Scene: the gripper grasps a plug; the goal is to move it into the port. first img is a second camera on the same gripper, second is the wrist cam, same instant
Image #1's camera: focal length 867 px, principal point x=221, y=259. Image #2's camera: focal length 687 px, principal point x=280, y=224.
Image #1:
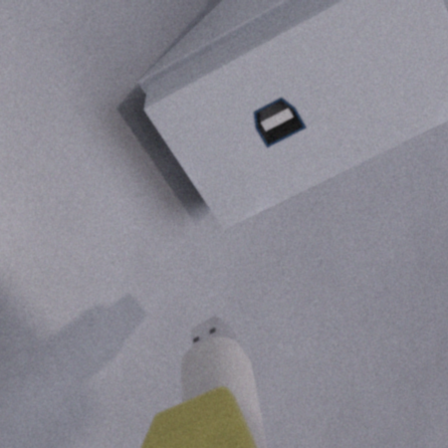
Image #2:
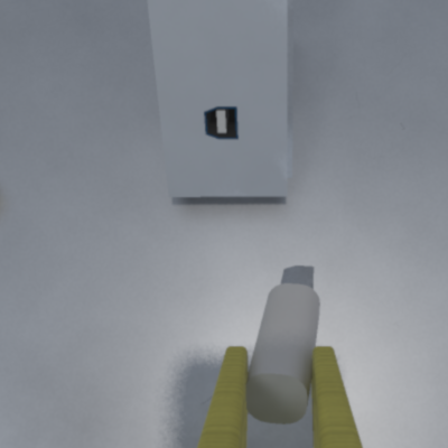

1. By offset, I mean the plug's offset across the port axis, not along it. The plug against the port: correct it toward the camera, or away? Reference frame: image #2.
toward the camera
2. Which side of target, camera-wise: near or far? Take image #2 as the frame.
Far.
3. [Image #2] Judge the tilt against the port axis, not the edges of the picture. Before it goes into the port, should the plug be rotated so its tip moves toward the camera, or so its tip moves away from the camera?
It should be rotated so its tip moves toward the camera.
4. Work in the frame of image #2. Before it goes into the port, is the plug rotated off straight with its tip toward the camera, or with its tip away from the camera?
It's rotated with its tip away from the camera.
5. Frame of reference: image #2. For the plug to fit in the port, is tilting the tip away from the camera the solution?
No
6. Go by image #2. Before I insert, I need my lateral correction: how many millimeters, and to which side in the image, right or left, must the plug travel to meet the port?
22 mm, left
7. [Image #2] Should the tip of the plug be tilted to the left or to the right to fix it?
The tip should be tilted to the left.
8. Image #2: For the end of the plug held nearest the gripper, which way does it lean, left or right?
left
